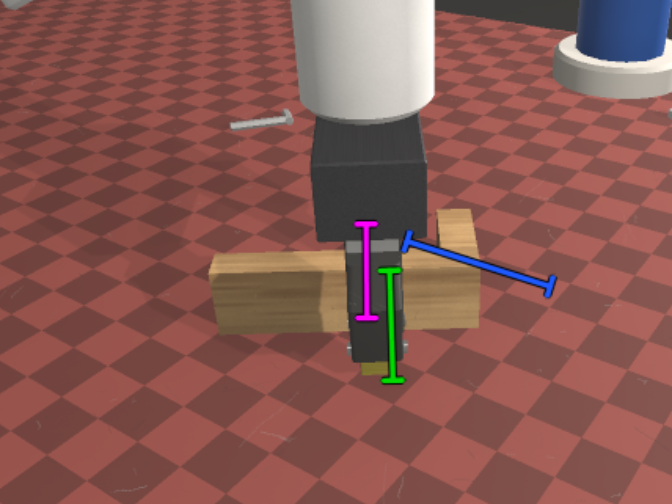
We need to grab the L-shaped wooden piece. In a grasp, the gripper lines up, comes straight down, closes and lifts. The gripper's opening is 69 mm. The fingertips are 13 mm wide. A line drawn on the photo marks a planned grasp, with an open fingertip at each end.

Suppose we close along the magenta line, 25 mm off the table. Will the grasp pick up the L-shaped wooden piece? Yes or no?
Yes
